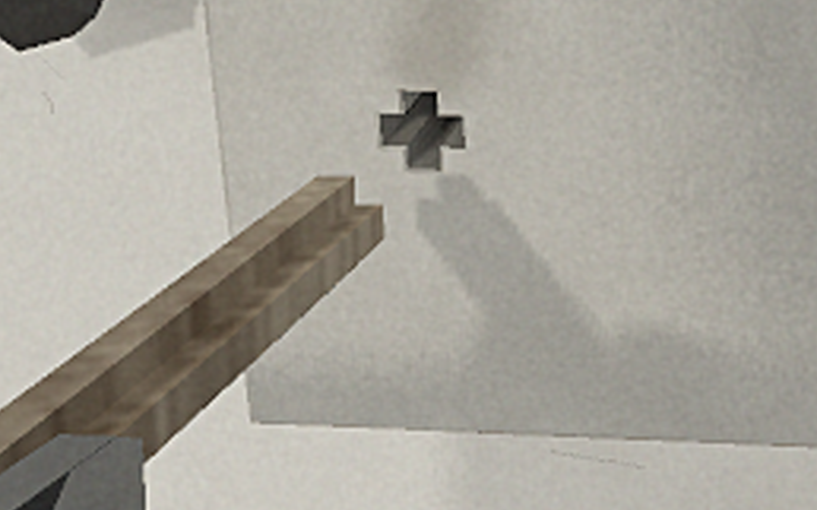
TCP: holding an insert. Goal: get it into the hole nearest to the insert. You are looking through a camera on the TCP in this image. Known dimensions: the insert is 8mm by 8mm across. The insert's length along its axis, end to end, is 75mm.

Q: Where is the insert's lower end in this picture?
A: [339, 219]

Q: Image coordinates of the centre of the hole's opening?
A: [421, 132]

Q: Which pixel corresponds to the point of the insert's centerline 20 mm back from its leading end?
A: [245, 297]

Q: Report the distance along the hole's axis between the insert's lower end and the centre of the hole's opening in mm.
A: 20.1 mm

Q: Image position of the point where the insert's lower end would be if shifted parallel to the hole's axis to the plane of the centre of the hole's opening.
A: [411, 128]

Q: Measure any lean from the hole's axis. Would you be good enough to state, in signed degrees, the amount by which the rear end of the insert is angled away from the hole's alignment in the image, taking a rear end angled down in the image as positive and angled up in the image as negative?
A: -9°

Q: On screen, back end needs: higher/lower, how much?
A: Lower, 9°

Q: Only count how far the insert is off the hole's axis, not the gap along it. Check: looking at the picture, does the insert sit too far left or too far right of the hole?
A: Too far left

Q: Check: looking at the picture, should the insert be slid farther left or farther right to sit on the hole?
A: Farther right
